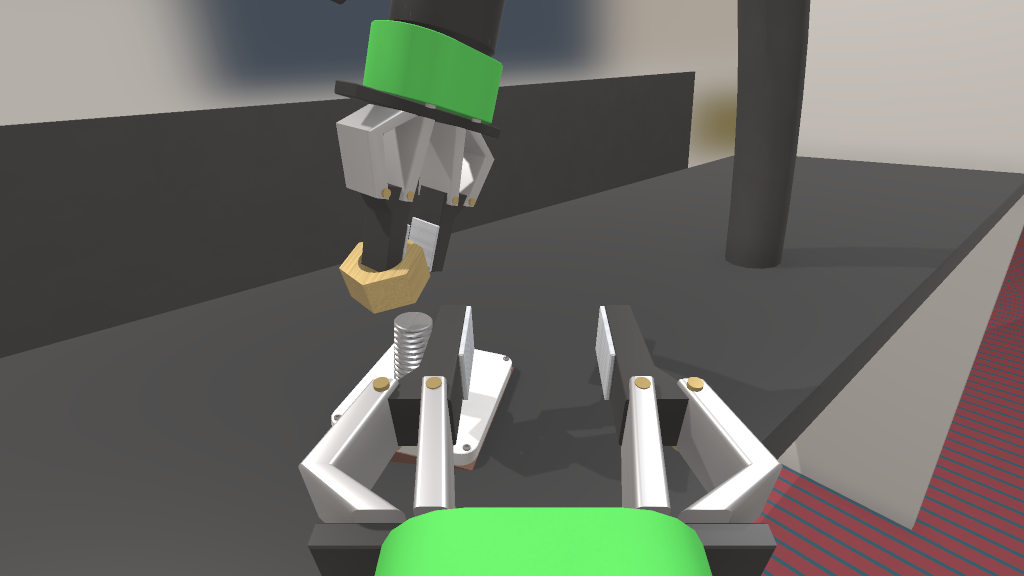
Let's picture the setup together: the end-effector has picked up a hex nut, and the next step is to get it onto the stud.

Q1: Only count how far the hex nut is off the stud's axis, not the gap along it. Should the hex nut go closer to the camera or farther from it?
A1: Farther
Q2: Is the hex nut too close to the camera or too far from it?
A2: Too close
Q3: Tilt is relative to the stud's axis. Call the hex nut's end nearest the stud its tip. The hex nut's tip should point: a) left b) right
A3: a
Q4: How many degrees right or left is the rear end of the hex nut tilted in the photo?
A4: 14° left.
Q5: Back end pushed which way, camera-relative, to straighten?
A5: Away from the camera.
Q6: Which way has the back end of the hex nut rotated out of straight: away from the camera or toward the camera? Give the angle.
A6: Toward the camera, 14°
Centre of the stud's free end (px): (413, 320)
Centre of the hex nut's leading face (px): (391, 286)
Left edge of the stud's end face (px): (395, 320)
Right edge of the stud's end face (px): (431, 320)
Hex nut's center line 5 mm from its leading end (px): (389, 279)
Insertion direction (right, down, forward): [-0.11, 0.89, 0.44]
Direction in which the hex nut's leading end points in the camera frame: [0.08, 0.74, 0.67]
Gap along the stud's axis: 28.4 mm
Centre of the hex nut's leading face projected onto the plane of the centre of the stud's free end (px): (392, 330)
